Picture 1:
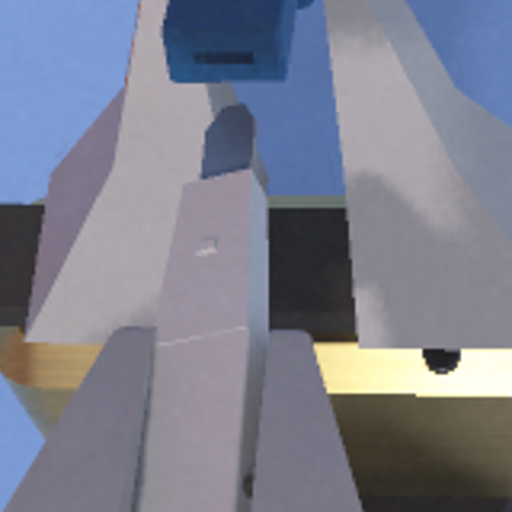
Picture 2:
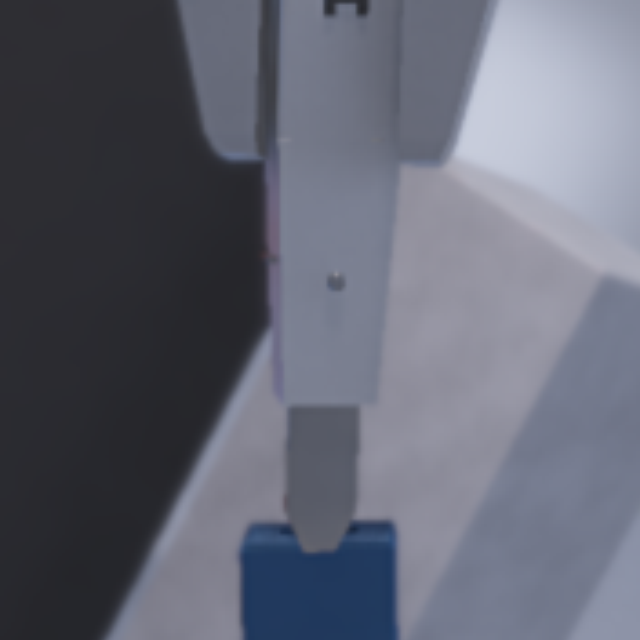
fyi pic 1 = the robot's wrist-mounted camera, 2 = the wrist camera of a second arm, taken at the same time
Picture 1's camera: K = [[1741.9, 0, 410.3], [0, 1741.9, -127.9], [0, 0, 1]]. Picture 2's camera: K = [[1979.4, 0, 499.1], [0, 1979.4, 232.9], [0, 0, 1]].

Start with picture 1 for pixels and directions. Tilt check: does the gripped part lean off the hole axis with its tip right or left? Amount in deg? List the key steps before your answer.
Tip at (233,106)
30 mm back along its center line: (205,400)
If it were straight, that would be at (180,395)
The difference has a component of 25.2 px right
At about 13.86 px/mm, that's 25.2 / 13.86 = 1.8 mm
Its back end leans asin(1.8 / 30) = 3° that way, so its tip points left
Final answer: 3 degrees left
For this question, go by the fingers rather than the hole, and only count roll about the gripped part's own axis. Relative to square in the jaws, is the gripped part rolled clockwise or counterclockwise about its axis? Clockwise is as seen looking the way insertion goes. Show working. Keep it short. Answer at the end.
Across its tip, its midline runs from (223,108) to (244,103)
Square in the fingers, that would run from (222,106) to (245,106)
So it's rolled about 19° counterclockwise
Final answer: Counterclockwise
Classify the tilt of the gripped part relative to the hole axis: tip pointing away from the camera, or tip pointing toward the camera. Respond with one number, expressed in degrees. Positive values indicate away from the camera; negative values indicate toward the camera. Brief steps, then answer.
If it were straight, the gripped part would be seen about 44° from end-on
It's seen about 45° from end-on
Its back end leans 45 - 44 = 1° away from the camera, so its tip points toward the camera
Final answer: -1
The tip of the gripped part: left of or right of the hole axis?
Right
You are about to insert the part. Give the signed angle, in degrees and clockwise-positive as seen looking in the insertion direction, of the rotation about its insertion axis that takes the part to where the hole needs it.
+14°
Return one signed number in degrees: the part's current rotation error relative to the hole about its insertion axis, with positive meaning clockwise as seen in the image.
-14
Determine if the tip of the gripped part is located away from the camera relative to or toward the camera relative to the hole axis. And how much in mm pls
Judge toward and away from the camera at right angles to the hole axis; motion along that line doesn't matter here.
5.2 mm away
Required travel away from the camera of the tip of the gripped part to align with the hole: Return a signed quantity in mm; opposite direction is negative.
-5.2
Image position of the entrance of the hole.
(223,57)
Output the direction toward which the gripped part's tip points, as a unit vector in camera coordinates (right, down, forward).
[-0.01, -0.60, 0.80]
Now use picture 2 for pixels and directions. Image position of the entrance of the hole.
(319,531)
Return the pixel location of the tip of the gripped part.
(319,551)
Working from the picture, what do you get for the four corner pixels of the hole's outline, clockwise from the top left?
(281,529), (358,527), (357,533), (280,534)
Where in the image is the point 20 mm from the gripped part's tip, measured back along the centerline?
(330,236)
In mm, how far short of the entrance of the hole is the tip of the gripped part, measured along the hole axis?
0.2 mm
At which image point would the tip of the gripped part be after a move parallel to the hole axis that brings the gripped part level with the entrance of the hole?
(319,554)
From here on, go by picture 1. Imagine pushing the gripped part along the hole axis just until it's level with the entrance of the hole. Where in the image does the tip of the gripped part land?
(234,104)
